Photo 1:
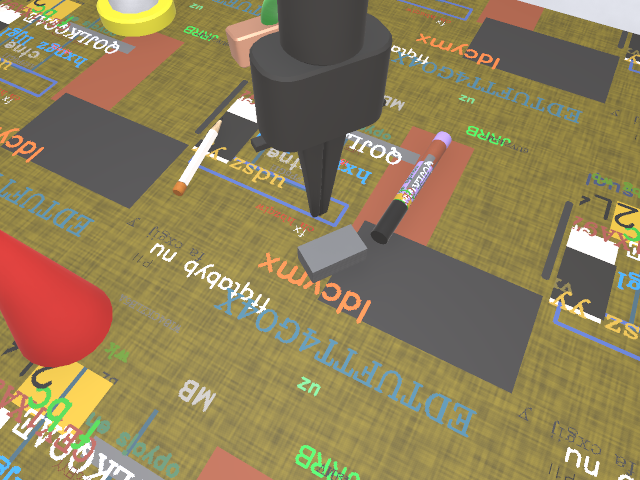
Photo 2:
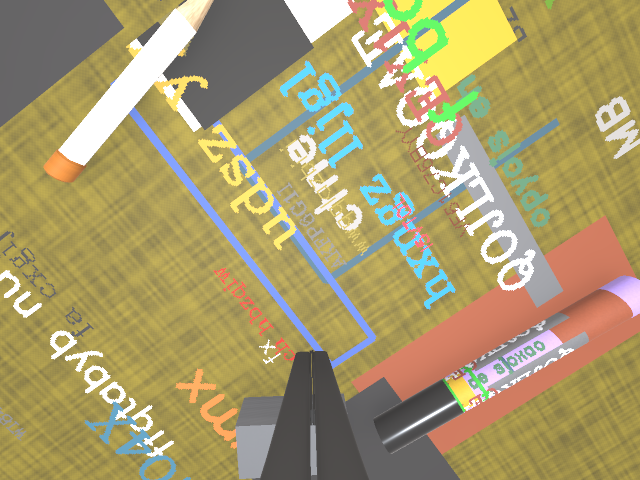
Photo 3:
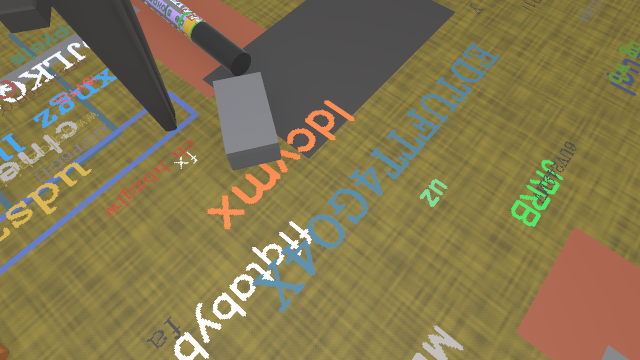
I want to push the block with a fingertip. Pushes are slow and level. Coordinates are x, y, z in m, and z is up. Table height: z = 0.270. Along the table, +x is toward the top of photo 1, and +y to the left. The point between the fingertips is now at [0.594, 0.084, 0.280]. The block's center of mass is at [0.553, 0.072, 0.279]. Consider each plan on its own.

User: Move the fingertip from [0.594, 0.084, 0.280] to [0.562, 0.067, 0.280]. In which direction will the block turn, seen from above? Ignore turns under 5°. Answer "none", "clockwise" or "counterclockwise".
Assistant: clockwise

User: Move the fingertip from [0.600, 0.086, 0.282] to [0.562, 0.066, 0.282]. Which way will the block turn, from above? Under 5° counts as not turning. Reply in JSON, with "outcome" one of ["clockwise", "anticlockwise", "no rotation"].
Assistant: {"outcome": "clockwise"}

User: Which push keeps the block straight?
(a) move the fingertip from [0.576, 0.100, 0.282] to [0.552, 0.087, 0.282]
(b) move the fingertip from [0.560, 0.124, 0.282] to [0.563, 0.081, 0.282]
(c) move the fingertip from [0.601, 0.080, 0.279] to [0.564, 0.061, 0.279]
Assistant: (b)

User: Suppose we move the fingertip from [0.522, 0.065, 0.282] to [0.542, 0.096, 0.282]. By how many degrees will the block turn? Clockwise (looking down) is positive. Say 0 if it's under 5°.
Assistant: 31

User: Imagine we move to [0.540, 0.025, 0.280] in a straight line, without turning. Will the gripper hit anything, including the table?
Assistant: Yes.

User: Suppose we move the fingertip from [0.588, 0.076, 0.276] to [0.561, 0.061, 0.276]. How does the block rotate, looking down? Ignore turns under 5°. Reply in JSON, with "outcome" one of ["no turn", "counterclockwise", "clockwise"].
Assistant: {"outcome": "clockwise"}

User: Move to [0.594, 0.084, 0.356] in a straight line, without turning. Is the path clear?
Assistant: Yes.

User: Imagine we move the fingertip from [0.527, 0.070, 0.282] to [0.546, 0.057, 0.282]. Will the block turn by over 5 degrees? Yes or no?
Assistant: Yes

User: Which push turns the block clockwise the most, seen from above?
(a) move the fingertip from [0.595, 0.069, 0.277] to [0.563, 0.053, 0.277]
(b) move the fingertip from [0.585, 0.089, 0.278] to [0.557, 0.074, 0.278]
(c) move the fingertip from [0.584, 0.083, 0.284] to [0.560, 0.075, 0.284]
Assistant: (a)
